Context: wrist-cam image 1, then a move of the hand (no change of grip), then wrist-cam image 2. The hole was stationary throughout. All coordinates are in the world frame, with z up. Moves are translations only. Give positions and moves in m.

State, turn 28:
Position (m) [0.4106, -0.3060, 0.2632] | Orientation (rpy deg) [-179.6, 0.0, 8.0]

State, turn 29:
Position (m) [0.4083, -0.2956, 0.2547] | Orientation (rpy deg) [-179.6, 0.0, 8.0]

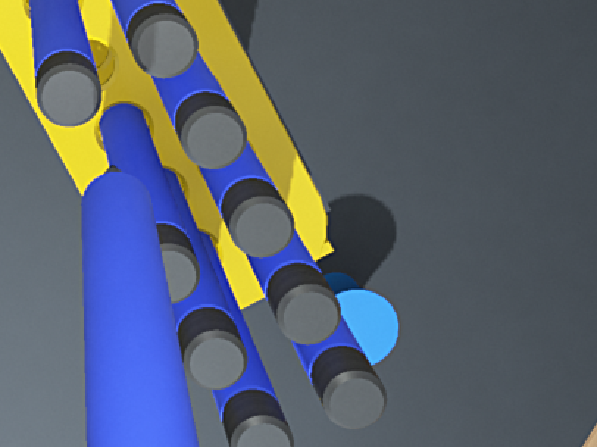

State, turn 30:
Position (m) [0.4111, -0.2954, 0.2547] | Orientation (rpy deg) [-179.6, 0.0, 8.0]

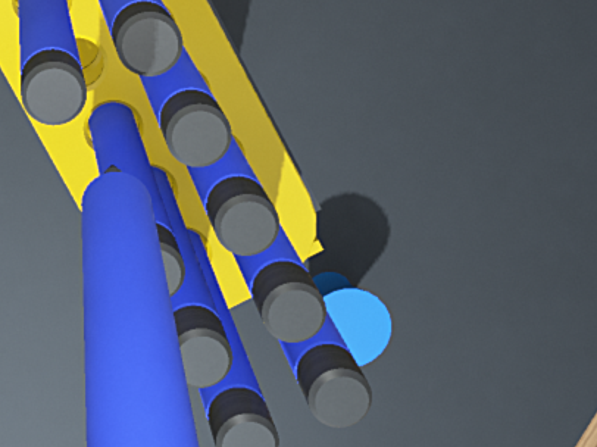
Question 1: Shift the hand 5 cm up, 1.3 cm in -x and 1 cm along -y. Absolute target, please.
[0.3981, -0.3054, 0.3047]
